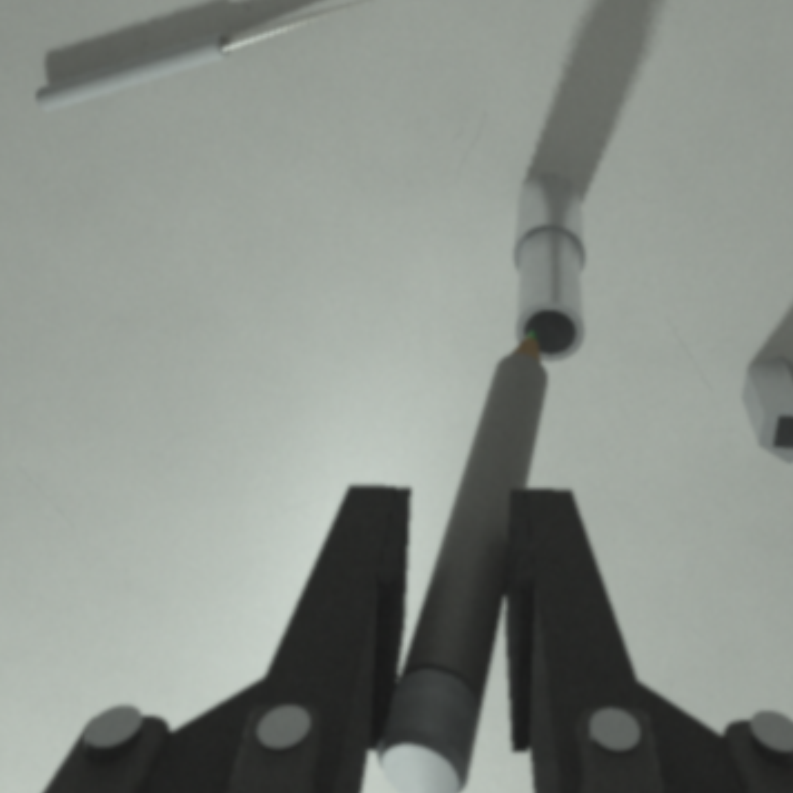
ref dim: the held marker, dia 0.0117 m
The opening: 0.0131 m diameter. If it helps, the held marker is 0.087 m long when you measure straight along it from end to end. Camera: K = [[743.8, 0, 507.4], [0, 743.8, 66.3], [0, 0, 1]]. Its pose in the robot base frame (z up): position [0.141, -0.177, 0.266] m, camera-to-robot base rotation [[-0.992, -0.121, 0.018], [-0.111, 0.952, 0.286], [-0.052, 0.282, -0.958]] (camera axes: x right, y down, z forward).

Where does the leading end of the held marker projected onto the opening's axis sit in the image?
[550, 358]

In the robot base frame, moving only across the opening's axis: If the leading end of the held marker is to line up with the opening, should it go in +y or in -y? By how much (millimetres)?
6 mm +y

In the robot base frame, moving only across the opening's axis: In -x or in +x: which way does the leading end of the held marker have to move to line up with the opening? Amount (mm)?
5 mm -x

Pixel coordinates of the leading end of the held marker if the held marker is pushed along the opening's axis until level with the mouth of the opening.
[533, 308]

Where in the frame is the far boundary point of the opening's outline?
[549, 354]

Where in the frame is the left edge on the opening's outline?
[523, 331]

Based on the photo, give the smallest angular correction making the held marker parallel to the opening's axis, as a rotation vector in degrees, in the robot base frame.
[1, -8, 0]

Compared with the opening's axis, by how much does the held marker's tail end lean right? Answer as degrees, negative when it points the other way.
-8

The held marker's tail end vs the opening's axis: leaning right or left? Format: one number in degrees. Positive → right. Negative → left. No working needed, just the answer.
-8

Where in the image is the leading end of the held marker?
[532, 333]

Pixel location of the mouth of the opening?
[549, 332]

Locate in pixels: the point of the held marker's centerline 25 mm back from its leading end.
[512, 409]

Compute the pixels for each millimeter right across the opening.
4.1

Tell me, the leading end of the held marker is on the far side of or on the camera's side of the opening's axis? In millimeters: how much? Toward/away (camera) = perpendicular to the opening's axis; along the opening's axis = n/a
7 mm to the camera's side

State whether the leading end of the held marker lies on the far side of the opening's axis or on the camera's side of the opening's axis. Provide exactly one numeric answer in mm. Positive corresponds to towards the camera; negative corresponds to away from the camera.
+7

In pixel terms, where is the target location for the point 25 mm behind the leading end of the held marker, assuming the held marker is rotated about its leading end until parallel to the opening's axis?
[529, 411]

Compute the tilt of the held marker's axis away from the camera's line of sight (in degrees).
37

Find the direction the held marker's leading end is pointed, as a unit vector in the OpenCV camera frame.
[0.19, -0.27, 0.94]

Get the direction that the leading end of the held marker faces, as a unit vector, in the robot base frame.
[-0.14, -0.01, -0.99]

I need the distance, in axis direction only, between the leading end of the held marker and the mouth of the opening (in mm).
10
